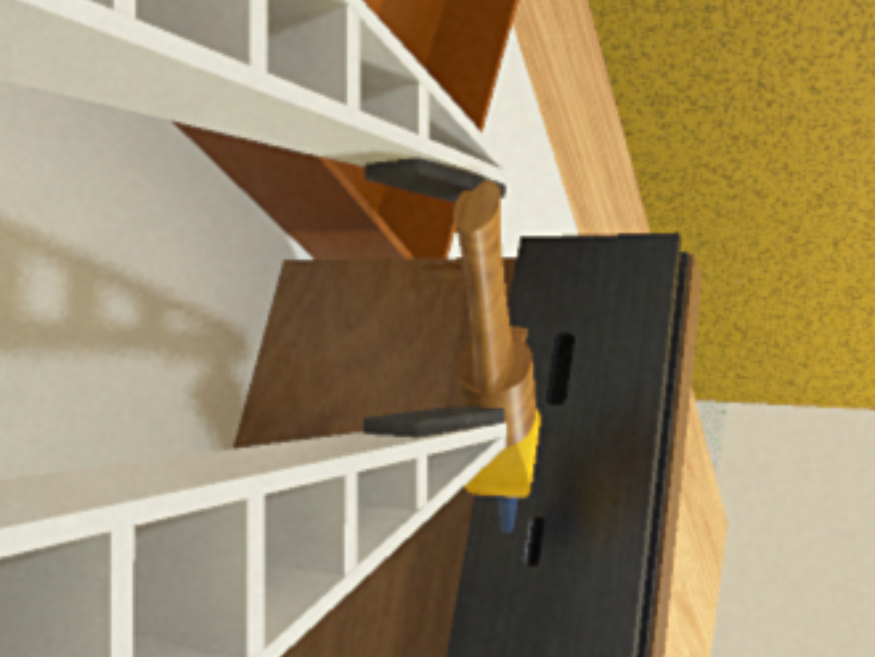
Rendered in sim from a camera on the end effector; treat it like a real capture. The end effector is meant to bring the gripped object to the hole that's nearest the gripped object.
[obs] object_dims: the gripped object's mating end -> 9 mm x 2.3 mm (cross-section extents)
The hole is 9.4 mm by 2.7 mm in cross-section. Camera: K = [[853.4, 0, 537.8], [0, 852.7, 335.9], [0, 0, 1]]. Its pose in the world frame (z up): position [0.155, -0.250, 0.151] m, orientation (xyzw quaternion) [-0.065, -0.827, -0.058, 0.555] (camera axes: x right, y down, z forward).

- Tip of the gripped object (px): (509, 514)
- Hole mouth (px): (534, 540)
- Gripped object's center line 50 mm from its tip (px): (486, 291)
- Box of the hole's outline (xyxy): [525, 516, 544, 565]
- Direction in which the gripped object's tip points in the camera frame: [0.05, 0.79, 0.61]
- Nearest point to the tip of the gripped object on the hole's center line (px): (515, 532)
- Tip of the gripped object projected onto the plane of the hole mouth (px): (529, 522)
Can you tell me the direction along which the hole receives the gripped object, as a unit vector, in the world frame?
[-0.86, 0.50, 0.00]
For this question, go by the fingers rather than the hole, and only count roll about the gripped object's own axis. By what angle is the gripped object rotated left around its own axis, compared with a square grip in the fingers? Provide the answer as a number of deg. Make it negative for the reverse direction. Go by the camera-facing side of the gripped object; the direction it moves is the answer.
+2
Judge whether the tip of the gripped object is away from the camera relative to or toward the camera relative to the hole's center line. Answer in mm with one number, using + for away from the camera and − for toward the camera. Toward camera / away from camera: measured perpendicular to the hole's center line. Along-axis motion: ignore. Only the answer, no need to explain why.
+2.4
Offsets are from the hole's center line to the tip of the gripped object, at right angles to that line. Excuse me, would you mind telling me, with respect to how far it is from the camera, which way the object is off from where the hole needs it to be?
Too far from the camera
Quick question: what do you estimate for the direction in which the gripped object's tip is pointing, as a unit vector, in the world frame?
[-0.43, 0.89, -0.16]
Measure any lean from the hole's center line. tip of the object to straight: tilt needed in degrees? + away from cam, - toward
-2°
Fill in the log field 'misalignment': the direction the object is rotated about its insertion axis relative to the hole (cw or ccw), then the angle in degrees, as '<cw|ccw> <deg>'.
ccw 10
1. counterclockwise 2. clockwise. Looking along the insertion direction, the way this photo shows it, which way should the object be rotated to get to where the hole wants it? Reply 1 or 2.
2
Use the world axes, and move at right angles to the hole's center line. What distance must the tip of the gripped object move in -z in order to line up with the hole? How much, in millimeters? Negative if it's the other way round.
-1.7
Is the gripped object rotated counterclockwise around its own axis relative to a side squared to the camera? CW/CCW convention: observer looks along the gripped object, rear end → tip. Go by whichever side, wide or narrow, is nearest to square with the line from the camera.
No
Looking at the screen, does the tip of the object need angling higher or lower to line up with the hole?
Higher
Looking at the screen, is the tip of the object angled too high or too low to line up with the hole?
Too low
